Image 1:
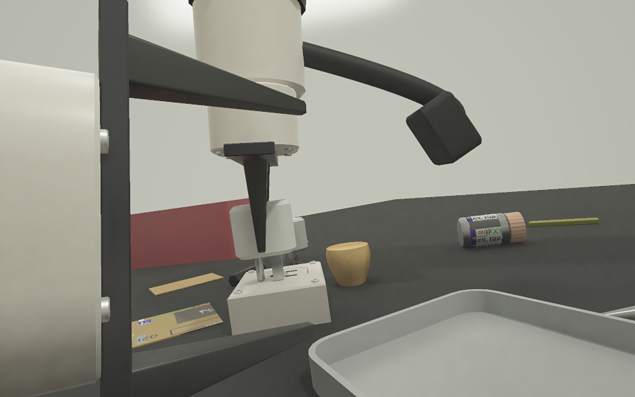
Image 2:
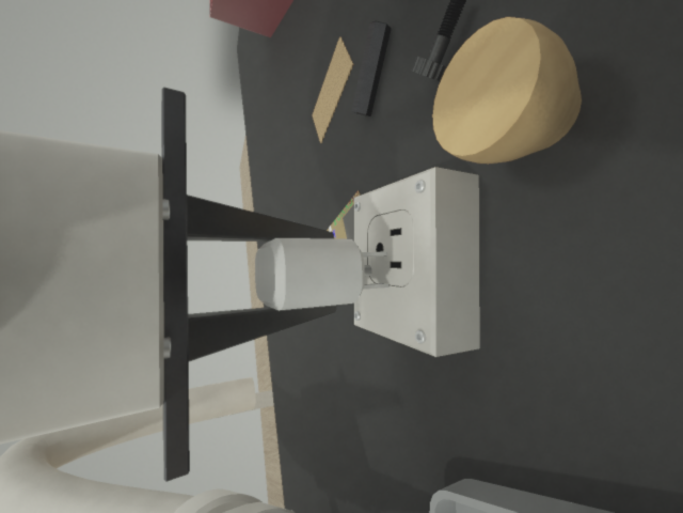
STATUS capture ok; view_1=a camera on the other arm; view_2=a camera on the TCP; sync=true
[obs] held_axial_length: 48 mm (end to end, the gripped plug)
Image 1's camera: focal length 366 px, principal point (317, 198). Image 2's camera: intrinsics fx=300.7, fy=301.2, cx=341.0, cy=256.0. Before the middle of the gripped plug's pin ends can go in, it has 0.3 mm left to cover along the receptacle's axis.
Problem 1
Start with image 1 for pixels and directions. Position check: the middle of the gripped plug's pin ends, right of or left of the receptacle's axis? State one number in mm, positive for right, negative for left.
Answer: -8.3
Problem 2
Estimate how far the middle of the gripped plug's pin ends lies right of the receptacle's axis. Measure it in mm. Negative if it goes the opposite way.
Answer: -8.3
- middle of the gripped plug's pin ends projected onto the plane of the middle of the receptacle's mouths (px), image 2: (377, 270)
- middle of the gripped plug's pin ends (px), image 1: (270, 278)
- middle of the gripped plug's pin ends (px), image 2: (377, 270)
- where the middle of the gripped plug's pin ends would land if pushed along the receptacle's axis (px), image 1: (270, 279)
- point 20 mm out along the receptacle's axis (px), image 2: (343, 247)
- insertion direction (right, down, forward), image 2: [0.89, 0.01, 0.45]
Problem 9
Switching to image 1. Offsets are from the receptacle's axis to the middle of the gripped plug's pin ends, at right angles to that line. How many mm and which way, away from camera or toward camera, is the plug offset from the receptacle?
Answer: 7.9 mm toward the camera.
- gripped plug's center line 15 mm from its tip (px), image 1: (267, 255)
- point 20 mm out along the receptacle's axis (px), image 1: (279, 243)
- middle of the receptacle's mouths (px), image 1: (283, 274)
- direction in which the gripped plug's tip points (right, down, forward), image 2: [0.89, -0.01, 0.45]
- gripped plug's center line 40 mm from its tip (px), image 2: (285, 273)
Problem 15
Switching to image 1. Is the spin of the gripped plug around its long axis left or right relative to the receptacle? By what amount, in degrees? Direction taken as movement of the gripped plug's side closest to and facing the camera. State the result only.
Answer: right, 3°
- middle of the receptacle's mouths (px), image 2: (387, 248)
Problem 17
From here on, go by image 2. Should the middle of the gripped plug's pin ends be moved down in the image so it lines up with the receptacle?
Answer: no
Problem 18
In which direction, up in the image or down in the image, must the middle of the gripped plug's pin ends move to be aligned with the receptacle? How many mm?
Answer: up, 8.7 mm
